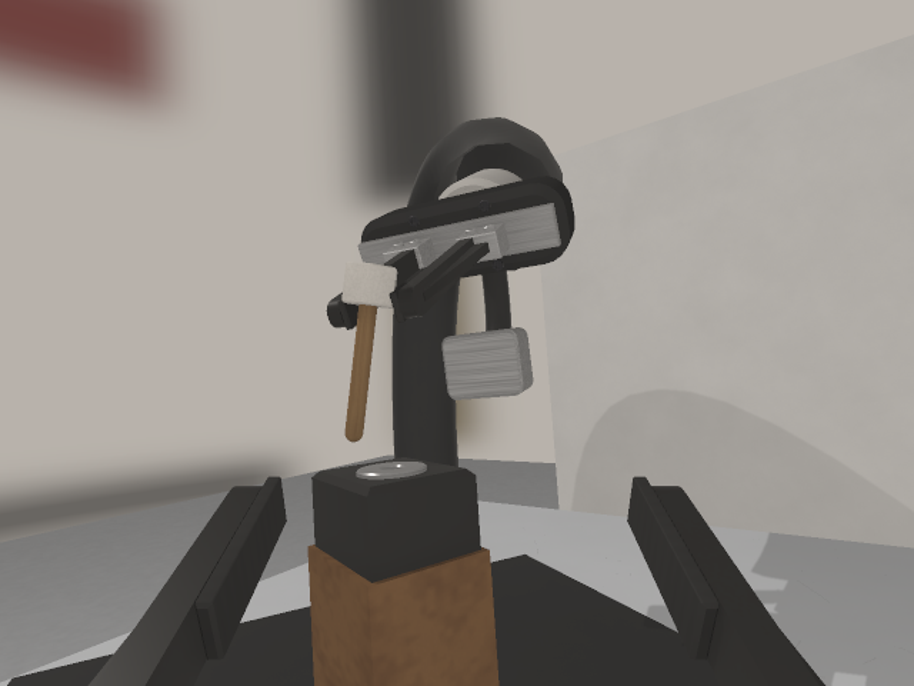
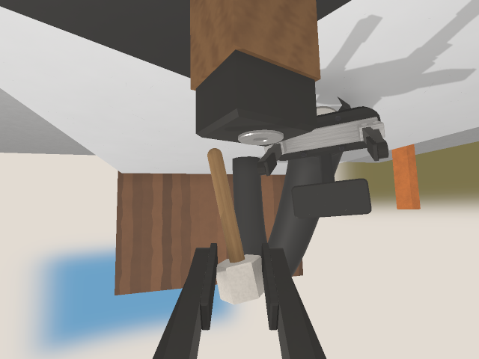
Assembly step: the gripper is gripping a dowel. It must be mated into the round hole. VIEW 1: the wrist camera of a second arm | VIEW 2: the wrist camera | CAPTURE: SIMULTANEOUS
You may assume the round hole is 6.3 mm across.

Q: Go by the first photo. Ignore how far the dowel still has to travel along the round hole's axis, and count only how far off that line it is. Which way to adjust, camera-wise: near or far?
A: Near.
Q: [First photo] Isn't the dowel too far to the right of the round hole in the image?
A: No
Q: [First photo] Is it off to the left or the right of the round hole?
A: left
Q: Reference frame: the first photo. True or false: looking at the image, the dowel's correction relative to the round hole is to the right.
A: True
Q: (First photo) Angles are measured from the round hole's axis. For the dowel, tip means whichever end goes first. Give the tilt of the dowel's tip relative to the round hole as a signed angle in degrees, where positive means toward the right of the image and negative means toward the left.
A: -9°
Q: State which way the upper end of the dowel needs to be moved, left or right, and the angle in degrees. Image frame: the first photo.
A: Left, 9 degrees
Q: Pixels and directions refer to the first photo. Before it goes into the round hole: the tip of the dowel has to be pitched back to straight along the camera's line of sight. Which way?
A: Toward the lens
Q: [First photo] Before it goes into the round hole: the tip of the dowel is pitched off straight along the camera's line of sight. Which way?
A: Away from the lens
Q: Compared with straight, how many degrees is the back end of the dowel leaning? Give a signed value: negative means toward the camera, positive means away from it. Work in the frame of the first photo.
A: -6°
